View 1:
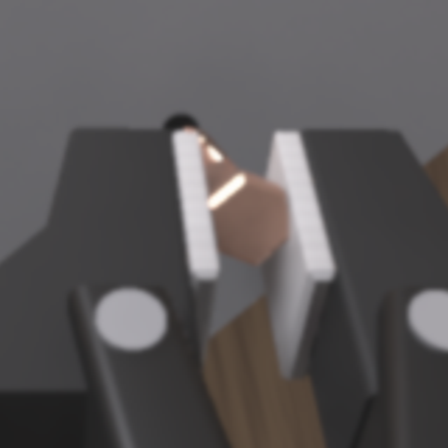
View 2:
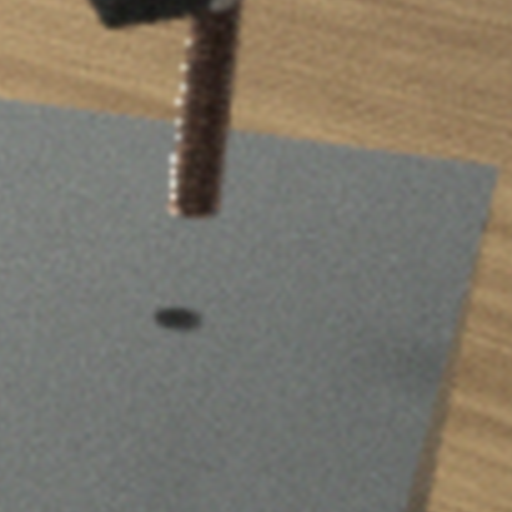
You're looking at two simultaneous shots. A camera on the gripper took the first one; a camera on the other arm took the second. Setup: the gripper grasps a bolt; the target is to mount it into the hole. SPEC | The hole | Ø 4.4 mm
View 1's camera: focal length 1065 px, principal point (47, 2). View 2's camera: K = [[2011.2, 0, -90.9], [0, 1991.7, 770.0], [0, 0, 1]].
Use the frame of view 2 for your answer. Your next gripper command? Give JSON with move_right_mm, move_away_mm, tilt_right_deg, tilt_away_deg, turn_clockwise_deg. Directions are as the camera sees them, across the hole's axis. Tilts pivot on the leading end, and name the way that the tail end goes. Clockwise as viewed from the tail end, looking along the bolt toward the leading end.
{"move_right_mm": 0.0, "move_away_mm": -0.2, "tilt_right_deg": 1, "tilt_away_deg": 0, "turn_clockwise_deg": 0}
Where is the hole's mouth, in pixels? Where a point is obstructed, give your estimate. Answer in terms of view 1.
(181, 132)
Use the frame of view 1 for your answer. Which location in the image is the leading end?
(193, 146)
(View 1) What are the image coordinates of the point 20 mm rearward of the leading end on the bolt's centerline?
(226, 190)
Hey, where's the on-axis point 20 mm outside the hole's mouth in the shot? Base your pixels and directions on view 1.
(210, 171)
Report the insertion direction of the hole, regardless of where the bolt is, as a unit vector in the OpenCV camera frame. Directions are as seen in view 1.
[-0.01, -0.06, 1.00]
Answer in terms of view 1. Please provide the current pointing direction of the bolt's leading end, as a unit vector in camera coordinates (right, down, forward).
[-0.01, -0.06, 1.00]
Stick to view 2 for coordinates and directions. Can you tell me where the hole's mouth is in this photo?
(180, 319)
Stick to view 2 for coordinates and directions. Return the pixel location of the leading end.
(193, 210)
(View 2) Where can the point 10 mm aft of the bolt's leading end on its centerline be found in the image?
(208, 77)
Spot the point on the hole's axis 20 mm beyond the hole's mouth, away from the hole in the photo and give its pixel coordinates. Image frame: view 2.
(212, 59)
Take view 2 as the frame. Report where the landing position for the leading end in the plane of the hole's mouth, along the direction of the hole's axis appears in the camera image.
(180, 318)
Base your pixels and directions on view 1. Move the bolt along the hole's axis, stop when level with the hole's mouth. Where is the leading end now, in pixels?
(182, 131)
